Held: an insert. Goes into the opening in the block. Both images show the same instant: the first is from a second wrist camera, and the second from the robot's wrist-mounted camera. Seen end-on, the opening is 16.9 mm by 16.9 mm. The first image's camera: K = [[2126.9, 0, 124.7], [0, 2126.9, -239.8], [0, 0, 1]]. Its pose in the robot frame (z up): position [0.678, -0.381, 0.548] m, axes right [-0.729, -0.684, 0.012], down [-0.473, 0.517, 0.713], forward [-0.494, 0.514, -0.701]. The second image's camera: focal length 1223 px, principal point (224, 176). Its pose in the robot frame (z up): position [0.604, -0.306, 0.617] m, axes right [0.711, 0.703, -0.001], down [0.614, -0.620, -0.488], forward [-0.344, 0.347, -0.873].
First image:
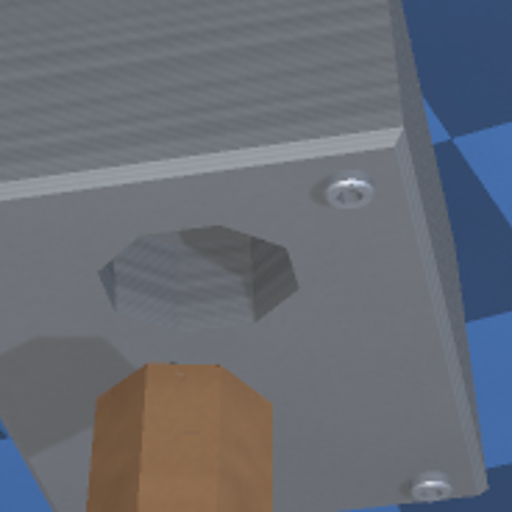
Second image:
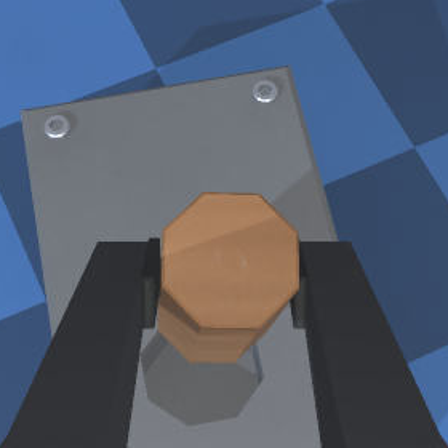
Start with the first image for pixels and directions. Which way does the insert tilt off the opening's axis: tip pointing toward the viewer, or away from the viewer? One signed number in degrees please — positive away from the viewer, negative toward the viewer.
15

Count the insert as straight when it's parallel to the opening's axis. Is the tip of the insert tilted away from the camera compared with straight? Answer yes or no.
yes

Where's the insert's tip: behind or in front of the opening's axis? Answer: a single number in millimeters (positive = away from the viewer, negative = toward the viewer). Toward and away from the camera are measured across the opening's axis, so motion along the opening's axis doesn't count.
4

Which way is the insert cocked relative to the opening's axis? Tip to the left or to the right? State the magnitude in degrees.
4° right

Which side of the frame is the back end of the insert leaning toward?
Left
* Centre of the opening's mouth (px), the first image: (199, 280)
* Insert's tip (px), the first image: (184, 423)
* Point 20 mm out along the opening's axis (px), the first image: (207, 496)
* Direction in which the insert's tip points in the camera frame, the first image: [0.06, -0.52, 0.85]
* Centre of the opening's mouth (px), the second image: (201, 366)
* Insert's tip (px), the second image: (212, 307)
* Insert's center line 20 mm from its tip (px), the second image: (221, 283)
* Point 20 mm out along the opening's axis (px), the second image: (199, 311)
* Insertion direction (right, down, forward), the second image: [0.00, 0.49, 0.87]
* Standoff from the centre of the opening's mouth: 11 mm
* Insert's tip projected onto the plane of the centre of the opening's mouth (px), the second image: (213, 338)
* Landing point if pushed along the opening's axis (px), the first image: (180, 305)
